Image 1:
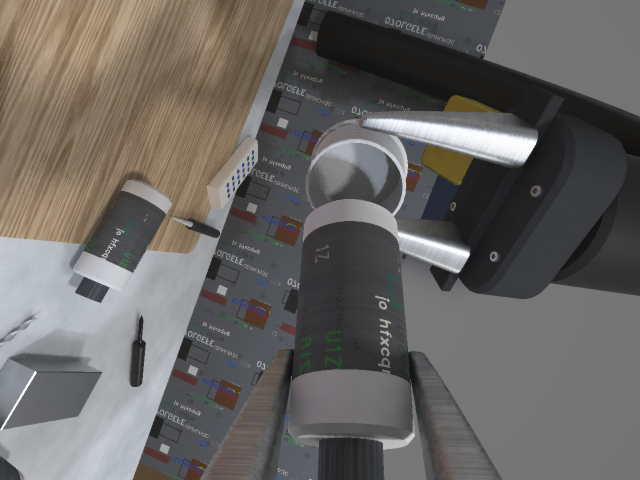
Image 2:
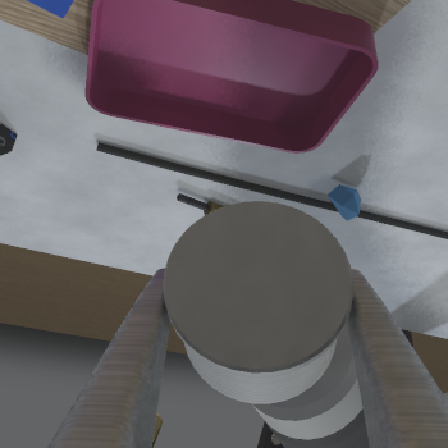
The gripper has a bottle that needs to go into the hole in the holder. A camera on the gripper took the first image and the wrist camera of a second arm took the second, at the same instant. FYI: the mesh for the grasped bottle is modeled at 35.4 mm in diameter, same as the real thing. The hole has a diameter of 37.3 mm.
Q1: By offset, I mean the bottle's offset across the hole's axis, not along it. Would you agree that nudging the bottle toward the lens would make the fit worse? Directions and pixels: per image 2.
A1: Yes
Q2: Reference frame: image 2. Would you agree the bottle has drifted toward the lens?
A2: Yes
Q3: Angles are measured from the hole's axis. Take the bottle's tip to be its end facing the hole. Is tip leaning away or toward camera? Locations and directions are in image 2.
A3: away
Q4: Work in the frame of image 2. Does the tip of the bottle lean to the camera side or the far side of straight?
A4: It leans to the far side, by 11°.
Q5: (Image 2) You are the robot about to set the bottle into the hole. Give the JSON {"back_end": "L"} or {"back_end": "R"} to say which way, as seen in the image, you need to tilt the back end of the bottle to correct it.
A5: {"back_end": "L"}
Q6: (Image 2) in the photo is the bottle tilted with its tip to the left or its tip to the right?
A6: left
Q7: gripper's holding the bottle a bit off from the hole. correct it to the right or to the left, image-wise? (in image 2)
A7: to the left
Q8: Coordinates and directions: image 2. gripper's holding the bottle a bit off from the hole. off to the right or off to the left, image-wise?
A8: to the right
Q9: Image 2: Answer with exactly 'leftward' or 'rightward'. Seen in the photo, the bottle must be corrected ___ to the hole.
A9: leftward
